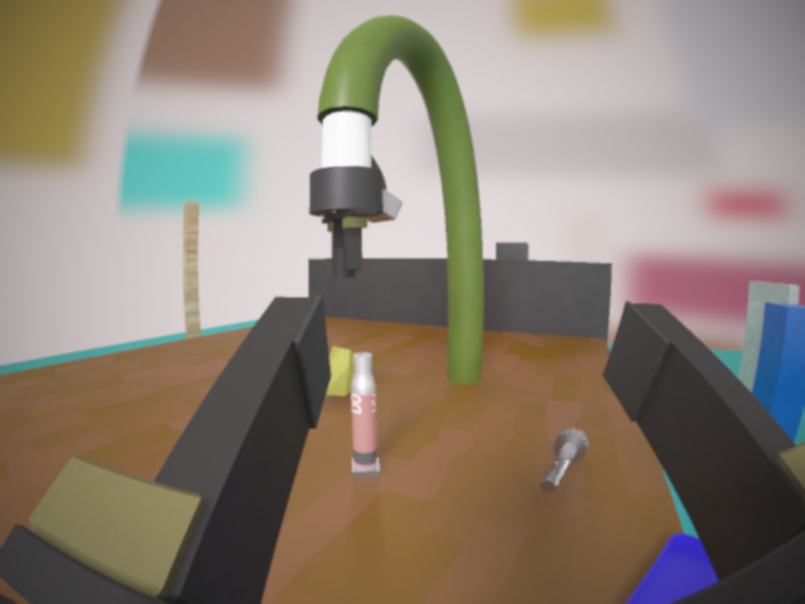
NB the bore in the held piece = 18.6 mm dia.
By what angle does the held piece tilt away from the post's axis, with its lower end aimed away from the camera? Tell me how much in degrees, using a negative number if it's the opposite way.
3

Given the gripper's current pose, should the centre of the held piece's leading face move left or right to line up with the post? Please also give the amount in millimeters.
right, 17.9 mm

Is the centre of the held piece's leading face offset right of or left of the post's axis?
left

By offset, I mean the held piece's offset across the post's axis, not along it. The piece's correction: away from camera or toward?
Toward the camera.

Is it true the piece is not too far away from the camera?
No

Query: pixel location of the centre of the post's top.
(363, 354)

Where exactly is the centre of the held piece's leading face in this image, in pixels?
(344, 276)

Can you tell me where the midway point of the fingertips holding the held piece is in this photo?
(346, 269)

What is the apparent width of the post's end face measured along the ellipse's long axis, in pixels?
18 px

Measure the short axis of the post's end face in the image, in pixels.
4 px

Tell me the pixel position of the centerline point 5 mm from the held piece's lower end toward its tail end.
(344, 271)

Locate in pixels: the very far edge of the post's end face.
(362, 352)

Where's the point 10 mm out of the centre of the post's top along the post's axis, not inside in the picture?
(363, 344)

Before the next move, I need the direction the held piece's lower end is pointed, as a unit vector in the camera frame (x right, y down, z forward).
[-0.04, 0.99, 0.15]

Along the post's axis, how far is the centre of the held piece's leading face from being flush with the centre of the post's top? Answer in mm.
71.4 mm

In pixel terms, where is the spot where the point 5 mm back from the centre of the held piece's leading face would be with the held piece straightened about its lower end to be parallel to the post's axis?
(344, 271)

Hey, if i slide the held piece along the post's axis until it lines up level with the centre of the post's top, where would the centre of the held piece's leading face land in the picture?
(344, 346)
